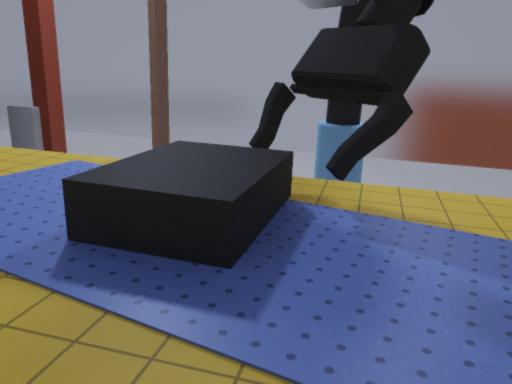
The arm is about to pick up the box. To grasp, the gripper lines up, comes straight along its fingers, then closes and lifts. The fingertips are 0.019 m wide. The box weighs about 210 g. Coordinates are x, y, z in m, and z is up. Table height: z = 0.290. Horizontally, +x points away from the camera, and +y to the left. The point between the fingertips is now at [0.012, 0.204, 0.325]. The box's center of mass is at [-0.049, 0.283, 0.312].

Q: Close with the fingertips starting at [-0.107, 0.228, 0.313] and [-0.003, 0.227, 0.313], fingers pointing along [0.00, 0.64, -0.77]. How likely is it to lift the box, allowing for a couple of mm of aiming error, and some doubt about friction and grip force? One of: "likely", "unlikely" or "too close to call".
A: unlikely
